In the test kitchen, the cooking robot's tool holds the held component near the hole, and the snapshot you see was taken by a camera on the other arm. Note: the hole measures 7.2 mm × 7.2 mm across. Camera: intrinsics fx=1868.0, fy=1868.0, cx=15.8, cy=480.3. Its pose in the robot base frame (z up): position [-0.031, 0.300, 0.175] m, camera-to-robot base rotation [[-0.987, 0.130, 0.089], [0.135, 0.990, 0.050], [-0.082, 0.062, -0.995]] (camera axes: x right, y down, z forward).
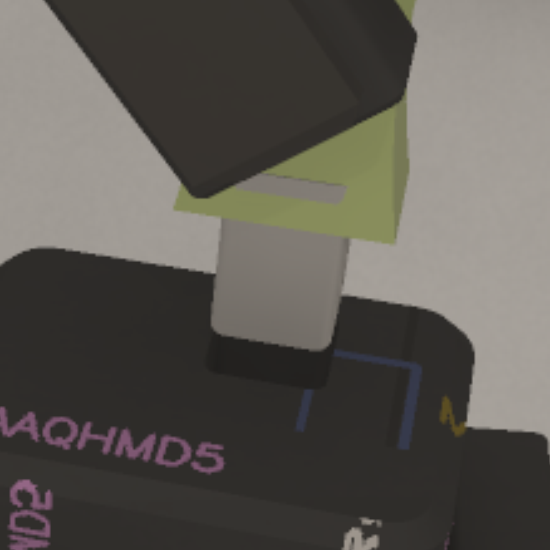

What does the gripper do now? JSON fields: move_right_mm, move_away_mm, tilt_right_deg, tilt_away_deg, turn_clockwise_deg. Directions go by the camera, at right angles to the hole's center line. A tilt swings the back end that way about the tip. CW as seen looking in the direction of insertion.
{"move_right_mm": 0.0, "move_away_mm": 0.0, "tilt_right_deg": 0, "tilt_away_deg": 0, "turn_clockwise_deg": 0}
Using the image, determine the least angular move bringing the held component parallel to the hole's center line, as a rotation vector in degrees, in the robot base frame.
[0, 0, 0]
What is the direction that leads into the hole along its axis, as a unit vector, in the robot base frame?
[0.16, 0.76, -0.63]
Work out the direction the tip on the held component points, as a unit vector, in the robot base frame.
[0.16, 0.76, -0.63]
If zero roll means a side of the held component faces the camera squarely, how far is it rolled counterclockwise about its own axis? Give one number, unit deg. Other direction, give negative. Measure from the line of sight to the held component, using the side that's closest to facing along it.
-4
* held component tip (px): (277,308)
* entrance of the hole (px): (272,343)
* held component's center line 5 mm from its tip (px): (286,238)
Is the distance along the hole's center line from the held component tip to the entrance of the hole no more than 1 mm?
no
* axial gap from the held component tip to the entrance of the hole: 3 mm
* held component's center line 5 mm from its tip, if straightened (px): (286,238)
